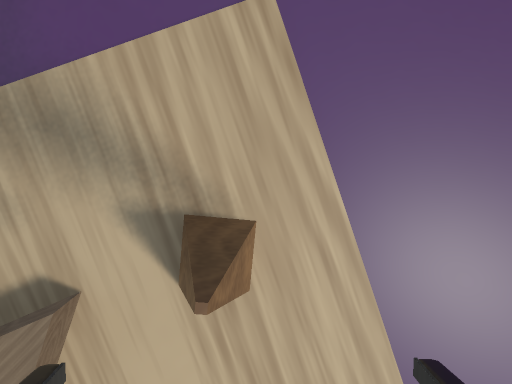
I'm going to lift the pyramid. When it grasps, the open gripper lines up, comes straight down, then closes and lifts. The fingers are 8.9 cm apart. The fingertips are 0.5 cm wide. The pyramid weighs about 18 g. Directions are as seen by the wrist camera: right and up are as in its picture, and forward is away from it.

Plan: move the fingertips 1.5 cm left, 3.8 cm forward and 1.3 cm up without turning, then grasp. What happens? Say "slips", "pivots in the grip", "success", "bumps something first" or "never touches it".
success
